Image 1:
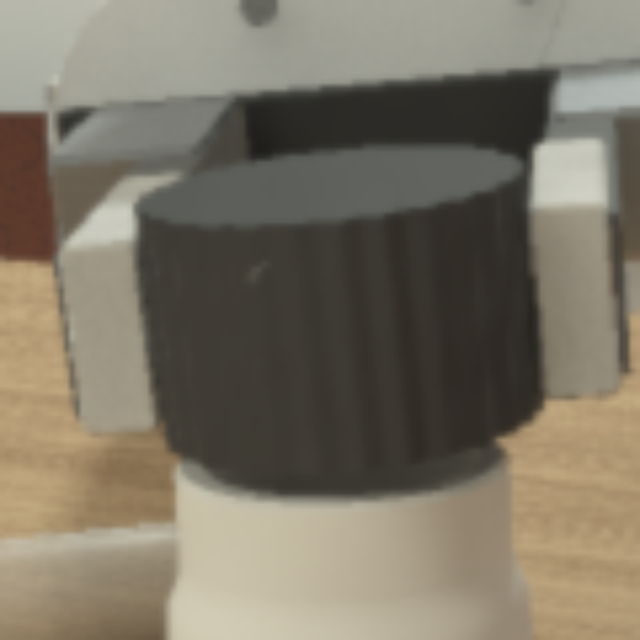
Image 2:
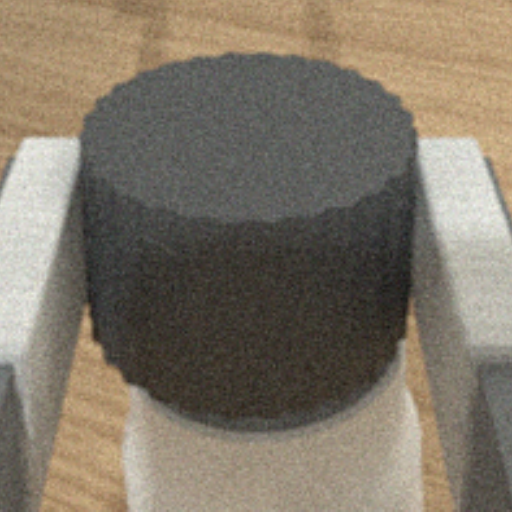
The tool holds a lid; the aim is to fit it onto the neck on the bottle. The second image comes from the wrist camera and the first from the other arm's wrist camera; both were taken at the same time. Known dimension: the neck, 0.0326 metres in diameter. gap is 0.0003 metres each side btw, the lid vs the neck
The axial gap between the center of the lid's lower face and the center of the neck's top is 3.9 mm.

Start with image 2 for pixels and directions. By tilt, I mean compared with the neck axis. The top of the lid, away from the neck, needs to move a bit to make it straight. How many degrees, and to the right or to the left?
3° to the left

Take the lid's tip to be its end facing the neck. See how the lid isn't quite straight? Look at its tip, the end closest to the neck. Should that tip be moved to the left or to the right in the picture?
Right

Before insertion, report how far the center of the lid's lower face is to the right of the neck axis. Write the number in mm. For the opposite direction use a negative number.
-1

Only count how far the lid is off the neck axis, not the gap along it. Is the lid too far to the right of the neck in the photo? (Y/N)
N

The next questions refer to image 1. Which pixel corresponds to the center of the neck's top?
(342, 458)

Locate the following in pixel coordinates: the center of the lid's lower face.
(355, 418)

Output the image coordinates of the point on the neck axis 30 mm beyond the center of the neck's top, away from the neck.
(327, 149)

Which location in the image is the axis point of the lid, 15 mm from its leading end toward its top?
(338, 266)

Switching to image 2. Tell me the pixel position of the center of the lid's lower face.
(249, 301)

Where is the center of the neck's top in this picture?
(263, 329)

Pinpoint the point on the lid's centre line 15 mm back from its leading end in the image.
(249, 188)

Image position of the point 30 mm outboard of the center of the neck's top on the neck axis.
(248, 102)

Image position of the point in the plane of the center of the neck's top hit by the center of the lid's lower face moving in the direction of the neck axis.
(251, 328)

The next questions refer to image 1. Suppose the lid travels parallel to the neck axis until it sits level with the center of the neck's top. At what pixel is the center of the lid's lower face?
(357, 458)
